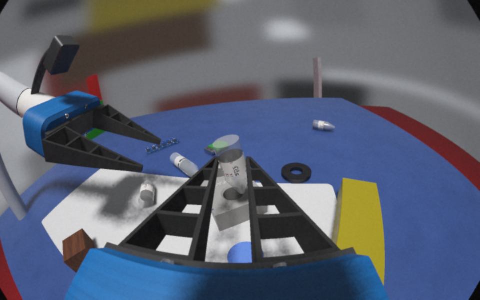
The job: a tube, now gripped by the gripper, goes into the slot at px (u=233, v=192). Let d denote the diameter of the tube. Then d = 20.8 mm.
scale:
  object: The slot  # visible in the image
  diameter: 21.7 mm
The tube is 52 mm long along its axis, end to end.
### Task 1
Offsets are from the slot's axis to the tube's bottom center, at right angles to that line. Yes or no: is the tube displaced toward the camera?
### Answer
Yes
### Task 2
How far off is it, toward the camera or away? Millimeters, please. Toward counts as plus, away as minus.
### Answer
+19.6 mm
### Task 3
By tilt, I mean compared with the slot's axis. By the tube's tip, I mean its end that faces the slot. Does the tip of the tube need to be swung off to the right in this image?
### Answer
No.
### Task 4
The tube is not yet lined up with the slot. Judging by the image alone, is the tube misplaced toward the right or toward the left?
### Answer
Toward the right
